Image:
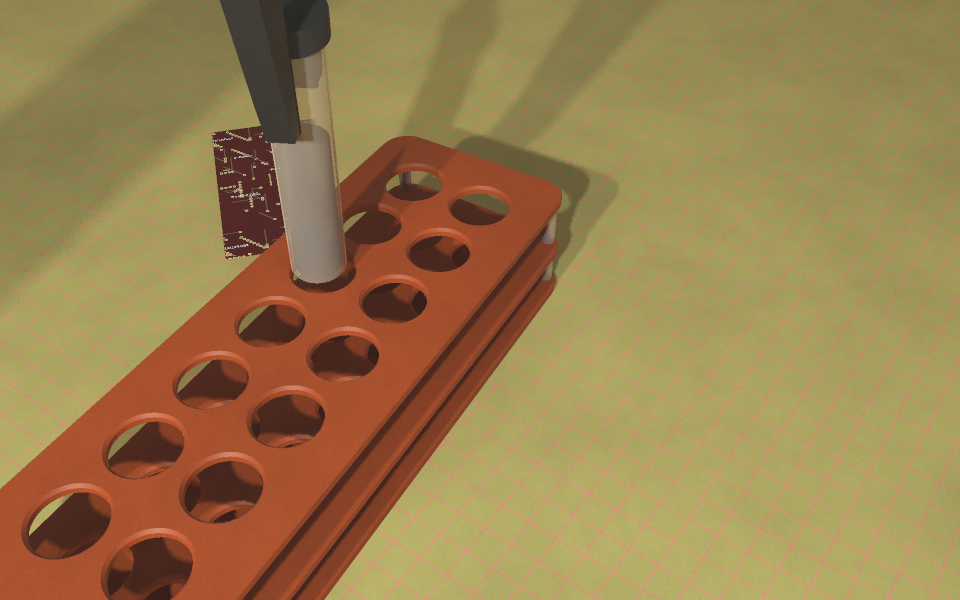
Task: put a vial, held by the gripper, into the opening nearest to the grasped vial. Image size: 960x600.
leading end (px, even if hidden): (319, 264)
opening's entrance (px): (324, 269)
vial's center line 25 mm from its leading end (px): (312, 210)
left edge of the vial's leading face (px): (294, 268)
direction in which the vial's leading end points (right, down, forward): [-0.03, 0.66, 0.75]
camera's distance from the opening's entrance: 32.6 cm
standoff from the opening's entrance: 2.6 mm
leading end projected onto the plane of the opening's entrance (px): (320, 270)

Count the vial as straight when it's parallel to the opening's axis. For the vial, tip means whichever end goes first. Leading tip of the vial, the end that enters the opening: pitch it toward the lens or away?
Toward the lens

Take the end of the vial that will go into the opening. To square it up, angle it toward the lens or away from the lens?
Toward the lens
